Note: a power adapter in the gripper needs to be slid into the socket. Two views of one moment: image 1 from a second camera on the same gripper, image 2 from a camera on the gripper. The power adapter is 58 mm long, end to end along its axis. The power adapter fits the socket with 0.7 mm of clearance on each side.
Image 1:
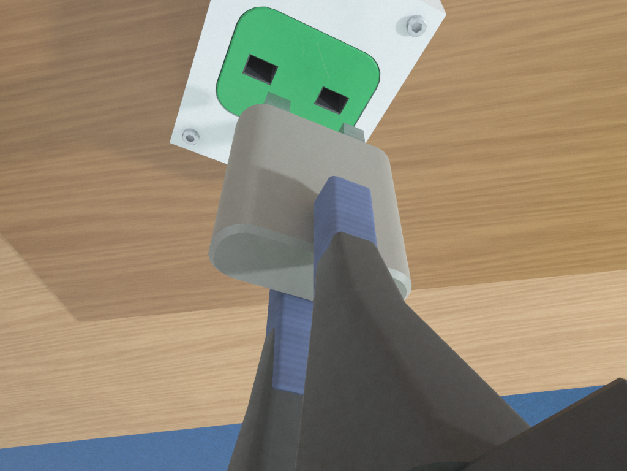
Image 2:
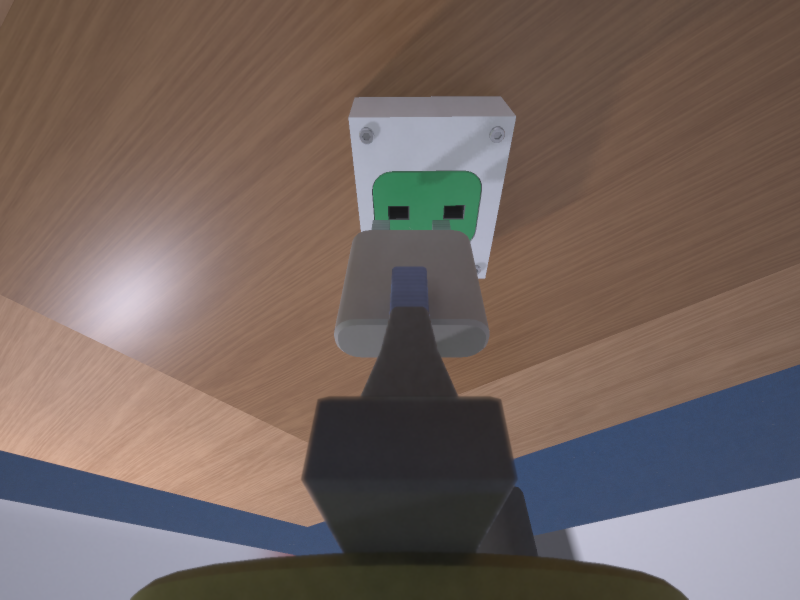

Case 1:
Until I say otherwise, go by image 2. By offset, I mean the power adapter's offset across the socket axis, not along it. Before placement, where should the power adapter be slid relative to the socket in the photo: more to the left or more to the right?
It should be slid more to the right.

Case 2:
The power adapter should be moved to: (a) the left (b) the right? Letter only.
b

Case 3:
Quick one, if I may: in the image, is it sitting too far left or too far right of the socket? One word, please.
left

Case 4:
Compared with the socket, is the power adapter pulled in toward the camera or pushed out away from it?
Pulled in
